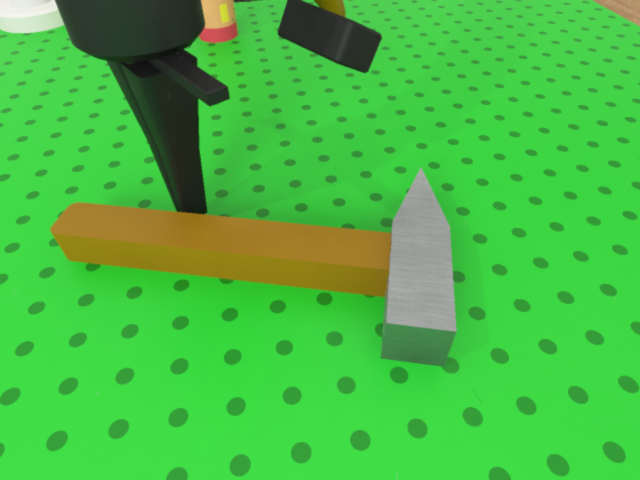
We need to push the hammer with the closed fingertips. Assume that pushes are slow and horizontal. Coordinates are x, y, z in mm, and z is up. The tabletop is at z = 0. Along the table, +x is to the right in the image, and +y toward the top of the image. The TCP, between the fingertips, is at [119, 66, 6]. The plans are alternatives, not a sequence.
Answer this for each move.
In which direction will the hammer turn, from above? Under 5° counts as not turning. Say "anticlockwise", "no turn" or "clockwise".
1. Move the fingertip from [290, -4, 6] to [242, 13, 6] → no turn
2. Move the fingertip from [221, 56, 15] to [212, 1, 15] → anticlockwise
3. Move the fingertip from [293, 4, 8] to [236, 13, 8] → no turn
